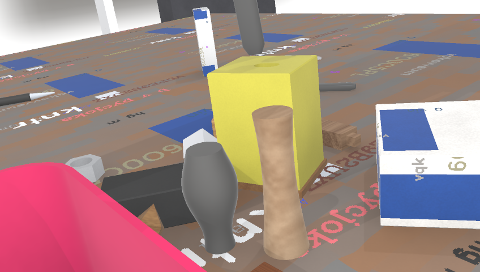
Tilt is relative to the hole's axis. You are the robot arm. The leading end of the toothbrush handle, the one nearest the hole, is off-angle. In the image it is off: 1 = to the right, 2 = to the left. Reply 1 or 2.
1
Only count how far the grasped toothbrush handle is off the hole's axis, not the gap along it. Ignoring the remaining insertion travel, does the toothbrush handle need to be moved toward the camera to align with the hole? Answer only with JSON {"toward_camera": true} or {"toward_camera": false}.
{"toward_camera": true}
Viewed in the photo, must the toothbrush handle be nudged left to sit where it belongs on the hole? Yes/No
No
